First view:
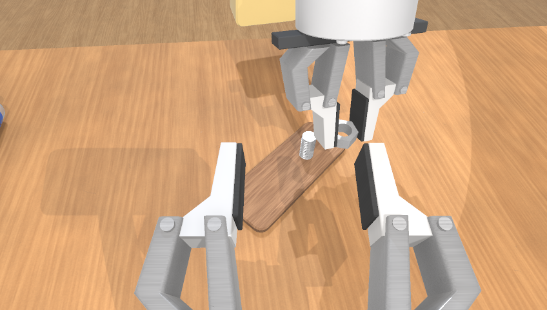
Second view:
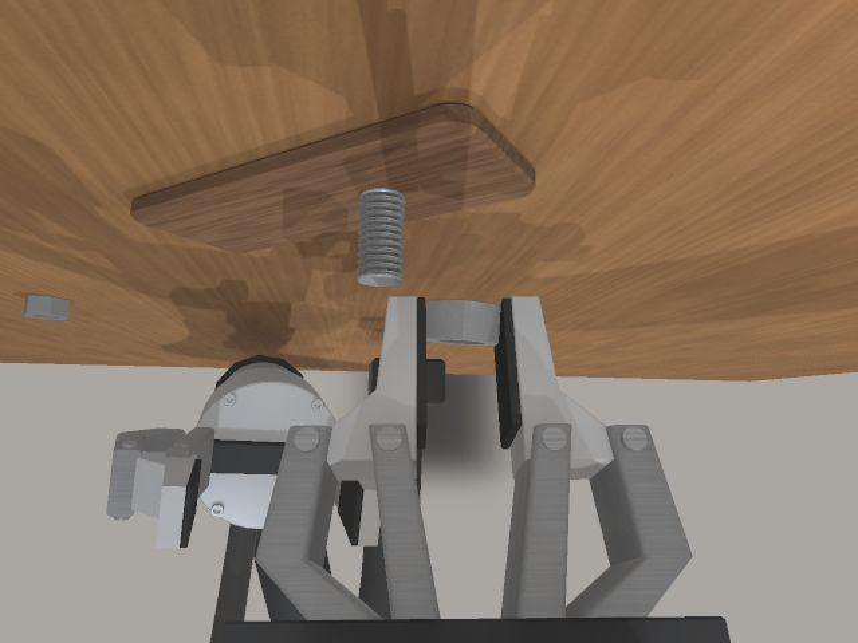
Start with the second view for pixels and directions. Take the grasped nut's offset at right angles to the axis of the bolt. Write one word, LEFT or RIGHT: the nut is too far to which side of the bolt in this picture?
RIGHT
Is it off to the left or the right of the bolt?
right
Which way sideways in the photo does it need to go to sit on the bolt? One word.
left
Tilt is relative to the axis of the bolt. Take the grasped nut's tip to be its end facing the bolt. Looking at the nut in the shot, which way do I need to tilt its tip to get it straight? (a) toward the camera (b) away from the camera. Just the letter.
b
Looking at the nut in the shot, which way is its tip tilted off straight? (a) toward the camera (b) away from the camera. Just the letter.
a
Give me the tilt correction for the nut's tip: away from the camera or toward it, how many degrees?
Away from the camera, 4°
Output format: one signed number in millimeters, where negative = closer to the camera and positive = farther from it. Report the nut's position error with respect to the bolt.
9
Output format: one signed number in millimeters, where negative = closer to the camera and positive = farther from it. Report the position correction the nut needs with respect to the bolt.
-9
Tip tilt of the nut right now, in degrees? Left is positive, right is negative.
-3°
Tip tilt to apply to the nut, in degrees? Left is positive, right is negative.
+3°
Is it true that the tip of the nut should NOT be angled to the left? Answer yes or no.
no
